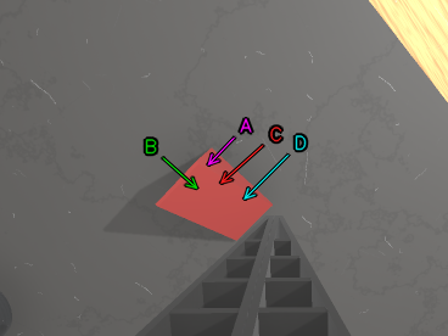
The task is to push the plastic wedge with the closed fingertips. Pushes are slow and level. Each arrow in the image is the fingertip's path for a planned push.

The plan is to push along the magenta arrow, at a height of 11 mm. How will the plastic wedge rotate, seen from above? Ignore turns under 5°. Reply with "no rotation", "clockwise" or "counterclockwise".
counterclockwise
